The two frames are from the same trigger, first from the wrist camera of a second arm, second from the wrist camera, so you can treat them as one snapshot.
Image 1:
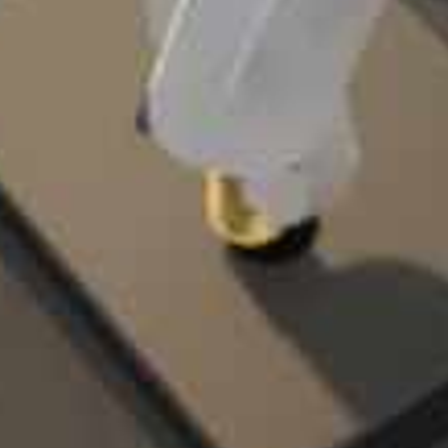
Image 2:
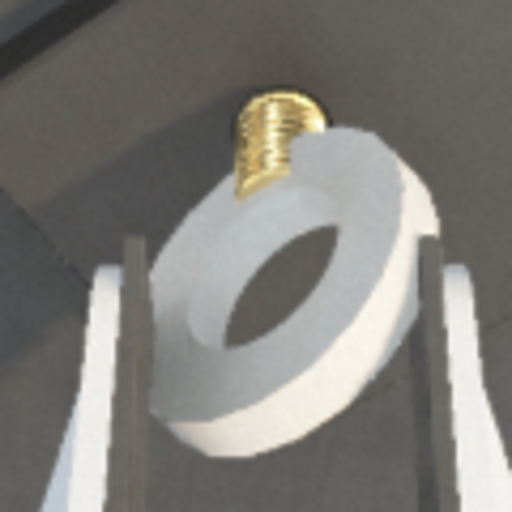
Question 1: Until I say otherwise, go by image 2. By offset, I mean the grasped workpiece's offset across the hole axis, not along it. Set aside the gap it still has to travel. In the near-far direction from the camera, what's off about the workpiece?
It's too near the camera.
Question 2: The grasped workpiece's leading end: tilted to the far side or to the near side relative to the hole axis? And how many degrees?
9.1 deg to the near side
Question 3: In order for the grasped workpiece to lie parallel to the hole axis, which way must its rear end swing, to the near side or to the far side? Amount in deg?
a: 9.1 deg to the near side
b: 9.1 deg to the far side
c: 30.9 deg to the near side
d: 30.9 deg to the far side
a
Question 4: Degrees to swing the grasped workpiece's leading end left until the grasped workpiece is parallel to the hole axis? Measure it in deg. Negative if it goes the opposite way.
-2.7
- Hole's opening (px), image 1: (273, 228)
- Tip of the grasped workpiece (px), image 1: (249, 215)
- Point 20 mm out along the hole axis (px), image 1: (239, 92)
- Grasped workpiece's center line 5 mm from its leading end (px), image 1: (249, 181)
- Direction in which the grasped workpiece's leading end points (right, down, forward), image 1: [-0.18, 0.58, 0.79]
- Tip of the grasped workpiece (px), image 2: (281, 125)
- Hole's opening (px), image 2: (282, 132)
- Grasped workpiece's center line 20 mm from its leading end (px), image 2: (280, 289)
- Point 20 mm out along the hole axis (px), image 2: (272, 261)
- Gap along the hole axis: 2.2 mm
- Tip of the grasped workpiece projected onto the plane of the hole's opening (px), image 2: (282, 112)
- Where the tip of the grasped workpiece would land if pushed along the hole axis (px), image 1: (252, 228)
